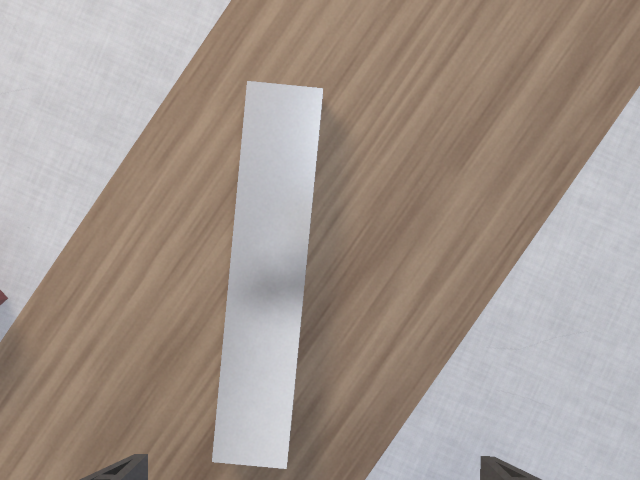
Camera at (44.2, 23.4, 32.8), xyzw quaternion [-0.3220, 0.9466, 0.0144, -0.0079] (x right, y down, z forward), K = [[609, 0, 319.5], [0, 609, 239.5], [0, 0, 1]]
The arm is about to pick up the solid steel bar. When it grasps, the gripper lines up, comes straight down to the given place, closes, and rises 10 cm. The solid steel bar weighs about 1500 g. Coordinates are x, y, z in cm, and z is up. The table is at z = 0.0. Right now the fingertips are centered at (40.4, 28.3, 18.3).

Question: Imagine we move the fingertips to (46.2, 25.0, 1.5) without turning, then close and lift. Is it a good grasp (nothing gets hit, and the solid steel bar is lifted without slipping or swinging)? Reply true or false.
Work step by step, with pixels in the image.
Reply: Open fingertips: (188, 219) and (344, 221)
Their height above the table: 1.5 cm
Way in: clear.
The fingers overlap it by 1.2 cm from their tips.
Width at the pads: 3.7 cm
Once gripped, the pads press on it head-on.
Weight: about 1500 g
Center of mass: (269, 274), 2.8 cm horizontally from the middle of where it's gripped
That's more twist than the pads can resist.
Answer: false

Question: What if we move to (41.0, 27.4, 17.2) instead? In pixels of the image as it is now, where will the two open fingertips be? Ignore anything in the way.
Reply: (163, 416) and (472, 418)
